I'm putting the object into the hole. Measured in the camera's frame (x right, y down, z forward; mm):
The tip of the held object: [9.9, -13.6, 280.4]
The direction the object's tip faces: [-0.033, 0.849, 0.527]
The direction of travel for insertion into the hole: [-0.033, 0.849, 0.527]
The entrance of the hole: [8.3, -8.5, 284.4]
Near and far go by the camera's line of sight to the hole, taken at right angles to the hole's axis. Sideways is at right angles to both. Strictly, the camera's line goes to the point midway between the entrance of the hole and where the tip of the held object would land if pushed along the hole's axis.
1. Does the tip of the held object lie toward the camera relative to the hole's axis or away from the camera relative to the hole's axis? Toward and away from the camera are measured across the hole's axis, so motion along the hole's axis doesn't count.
toward
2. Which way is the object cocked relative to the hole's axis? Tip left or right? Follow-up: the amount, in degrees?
0°
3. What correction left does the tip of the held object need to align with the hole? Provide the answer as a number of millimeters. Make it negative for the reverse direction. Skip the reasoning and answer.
1.4
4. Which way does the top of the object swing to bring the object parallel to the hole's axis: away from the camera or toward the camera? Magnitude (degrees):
0°
